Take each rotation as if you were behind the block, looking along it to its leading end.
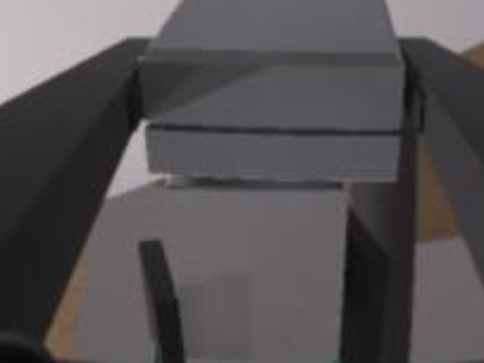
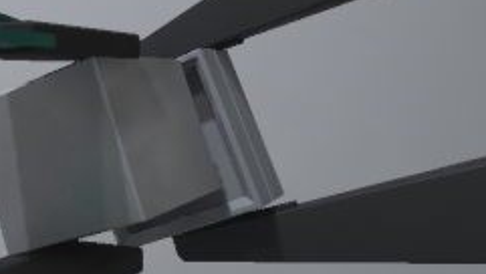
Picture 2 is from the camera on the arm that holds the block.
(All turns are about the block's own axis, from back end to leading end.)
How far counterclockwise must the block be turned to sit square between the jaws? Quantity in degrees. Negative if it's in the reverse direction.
-18

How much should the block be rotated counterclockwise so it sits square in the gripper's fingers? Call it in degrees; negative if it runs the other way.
-18
